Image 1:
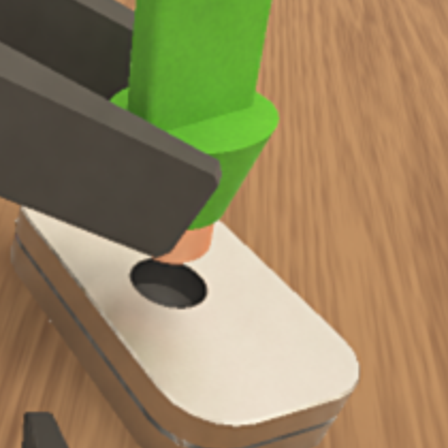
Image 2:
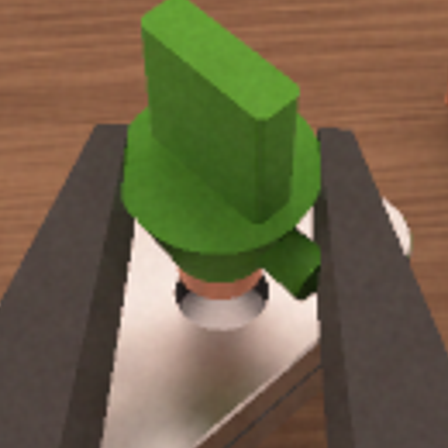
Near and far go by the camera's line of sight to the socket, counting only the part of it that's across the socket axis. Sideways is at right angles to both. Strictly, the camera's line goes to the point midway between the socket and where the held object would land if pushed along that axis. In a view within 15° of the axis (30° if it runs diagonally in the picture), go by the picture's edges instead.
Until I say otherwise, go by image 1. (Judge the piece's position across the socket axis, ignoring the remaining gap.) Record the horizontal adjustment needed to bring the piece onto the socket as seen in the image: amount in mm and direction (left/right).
2 mm right

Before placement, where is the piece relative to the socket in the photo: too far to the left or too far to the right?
It's too far to the left.

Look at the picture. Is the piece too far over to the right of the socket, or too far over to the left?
left

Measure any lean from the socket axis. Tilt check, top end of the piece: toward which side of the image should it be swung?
Right

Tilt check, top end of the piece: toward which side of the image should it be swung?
Right
